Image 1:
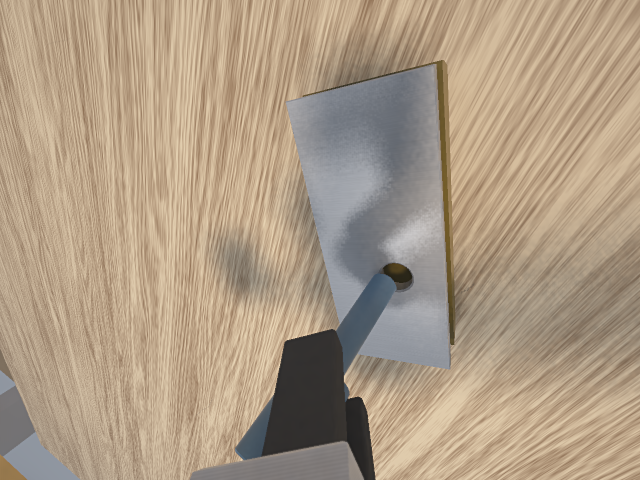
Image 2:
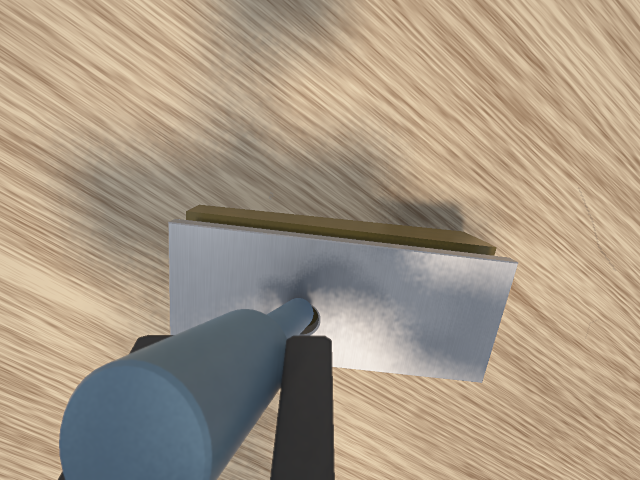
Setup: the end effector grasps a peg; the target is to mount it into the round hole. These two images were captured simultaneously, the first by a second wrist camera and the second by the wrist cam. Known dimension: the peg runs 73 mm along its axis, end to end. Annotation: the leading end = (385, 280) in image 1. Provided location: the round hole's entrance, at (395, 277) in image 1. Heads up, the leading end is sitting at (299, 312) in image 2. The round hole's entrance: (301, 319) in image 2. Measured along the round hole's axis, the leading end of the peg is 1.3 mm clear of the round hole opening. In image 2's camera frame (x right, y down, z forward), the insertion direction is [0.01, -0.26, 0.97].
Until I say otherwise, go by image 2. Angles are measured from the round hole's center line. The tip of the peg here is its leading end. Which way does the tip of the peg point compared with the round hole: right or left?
Right

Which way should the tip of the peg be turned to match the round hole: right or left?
Left

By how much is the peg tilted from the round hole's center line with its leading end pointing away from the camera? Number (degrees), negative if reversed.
15

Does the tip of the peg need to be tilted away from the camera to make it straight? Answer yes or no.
no

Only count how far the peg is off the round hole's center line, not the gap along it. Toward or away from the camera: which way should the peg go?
Away from the camera

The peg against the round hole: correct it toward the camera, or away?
away
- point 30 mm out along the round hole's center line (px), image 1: (377, 331)
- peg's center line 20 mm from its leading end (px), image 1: (361, 319)
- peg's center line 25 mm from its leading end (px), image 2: (276, 331)
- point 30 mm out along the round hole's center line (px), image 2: (292, 379)
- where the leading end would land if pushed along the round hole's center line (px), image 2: (300, 310)
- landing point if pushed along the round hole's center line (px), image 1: (386, 278)

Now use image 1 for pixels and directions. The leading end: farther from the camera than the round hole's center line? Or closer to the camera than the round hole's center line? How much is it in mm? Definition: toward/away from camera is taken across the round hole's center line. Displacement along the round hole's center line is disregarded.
2.0 mm farther

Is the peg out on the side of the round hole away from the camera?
Yes
